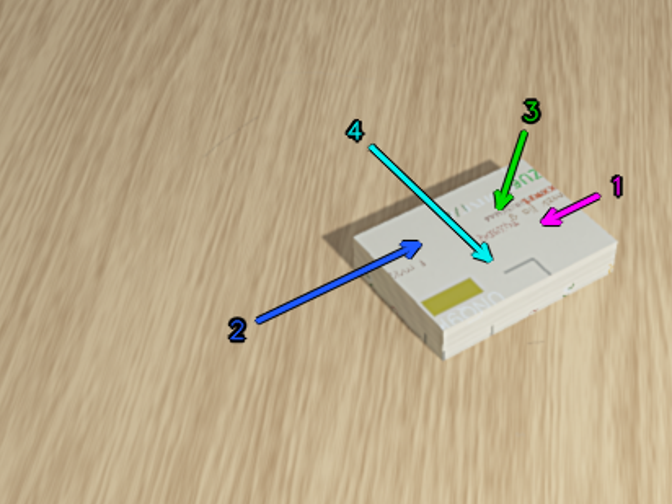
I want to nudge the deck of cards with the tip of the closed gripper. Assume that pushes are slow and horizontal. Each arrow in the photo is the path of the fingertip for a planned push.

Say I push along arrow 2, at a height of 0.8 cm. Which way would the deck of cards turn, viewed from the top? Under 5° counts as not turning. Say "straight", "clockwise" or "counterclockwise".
clockwise
